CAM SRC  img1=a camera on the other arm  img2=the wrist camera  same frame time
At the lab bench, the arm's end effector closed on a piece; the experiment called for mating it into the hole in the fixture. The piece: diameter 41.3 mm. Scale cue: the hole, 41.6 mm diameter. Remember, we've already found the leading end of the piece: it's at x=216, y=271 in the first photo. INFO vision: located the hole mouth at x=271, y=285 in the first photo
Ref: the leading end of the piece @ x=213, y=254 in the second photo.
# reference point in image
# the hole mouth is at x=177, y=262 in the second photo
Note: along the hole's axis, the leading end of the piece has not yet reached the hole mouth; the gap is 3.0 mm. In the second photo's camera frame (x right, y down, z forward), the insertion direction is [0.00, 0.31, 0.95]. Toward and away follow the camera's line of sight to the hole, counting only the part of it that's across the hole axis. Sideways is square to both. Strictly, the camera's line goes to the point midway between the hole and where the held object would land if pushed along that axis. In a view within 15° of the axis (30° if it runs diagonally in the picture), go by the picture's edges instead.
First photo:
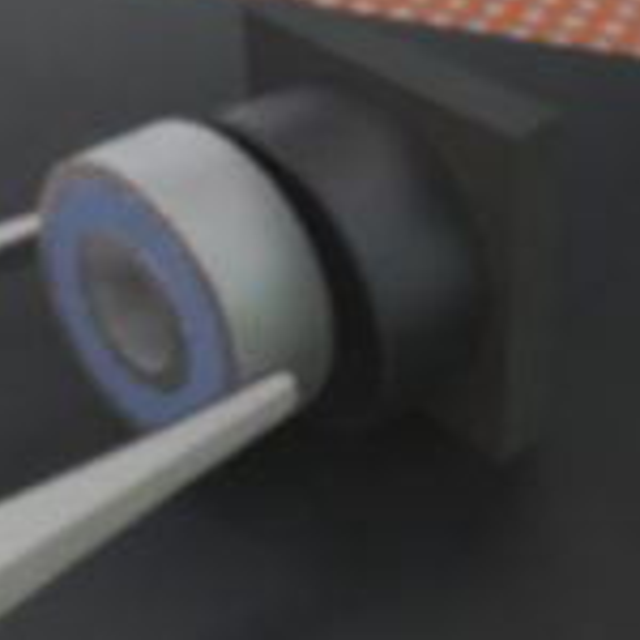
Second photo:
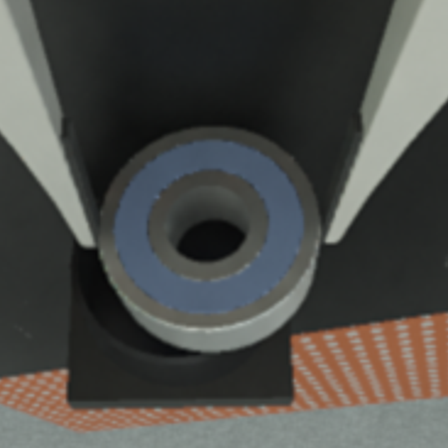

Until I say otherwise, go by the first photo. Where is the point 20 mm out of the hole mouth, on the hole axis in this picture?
x=135, y=351
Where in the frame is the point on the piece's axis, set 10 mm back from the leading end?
x=155, y=301
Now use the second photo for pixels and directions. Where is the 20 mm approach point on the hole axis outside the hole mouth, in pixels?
x=172, y=213
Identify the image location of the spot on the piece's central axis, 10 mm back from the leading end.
x=209, y=232
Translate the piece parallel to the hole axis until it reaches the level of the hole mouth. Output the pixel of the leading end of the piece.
x=213, y=260
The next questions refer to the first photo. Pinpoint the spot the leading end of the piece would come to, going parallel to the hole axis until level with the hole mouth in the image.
x=235, y=261
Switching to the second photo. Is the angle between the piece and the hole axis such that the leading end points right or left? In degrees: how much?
5° right
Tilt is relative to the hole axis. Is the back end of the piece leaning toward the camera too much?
Yes
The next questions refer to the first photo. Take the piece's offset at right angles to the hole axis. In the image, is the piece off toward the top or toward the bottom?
Top
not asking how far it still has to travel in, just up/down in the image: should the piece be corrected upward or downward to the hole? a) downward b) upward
a
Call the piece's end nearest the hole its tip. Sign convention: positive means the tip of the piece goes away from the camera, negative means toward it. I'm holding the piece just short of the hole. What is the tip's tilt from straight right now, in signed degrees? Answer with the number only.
6
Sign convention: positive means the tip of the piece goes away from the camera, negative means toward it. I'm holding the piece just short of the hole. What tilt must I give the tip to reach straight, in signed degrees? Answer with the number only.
-6
